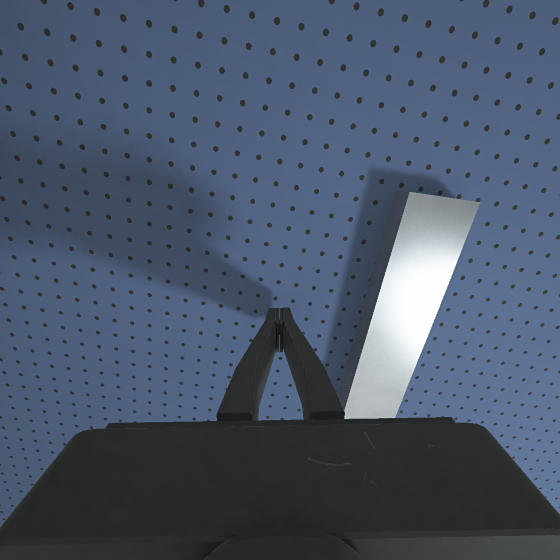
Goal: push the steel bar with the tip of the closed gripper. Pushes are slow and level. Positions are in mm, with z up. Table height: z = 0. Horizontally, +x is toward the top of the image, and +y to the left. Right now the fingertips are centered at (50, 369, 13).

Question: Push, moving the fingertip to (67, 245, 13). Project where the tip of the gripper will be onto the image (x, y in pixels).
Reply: (455, 299)

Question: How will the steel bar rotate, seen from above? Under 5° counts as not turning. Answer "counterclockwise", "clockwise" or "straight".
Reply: clockwise
